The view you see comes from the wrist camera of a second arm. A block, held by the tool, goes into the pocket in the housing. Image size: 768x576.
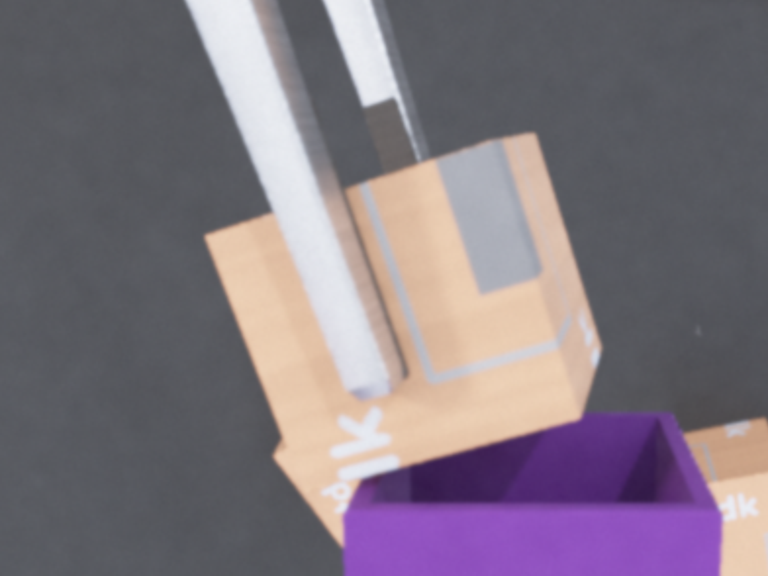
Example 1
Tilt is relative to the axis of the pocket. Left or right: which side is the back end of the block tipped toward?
Left
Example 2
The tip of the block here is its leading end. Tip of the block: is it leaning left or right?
Right.
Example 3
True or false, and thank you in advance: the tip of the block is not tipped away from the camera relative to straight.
True
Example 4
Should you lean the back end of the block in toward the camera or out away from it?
toward
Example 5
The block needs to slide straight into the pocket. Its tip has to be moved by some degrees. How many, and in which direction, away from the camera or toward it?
2 degrees, away from the camera.
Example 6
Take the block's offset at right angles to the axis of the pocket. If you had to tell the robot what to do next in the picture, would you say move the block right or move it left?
I'd say move it right.
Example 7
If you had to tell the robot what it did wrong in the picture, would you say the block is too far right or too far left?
I'd say it's too far left.
